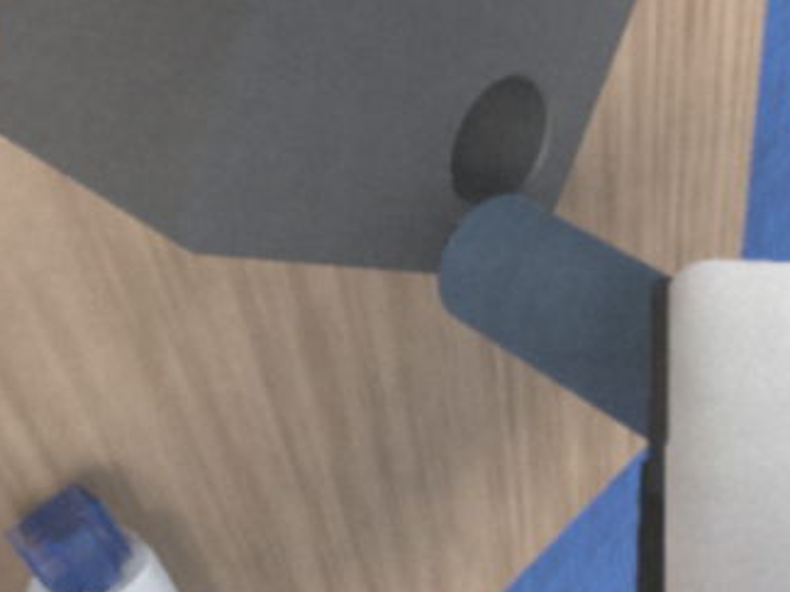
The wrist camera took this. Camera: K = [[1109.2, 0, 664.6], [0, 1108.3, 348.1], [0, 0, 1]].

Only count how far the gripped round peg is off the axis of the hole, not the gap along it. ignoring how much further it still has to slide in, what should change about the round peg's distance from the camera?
make it farther

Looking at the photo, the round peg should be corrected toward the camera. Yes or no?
No

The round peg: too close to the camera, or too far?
Too close

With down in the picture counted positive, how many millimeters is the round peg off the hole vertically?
14.8 mm

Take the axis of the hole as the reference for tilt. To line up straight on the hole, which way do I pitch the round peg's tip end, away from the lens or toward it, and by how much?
Toward the lens, 5°
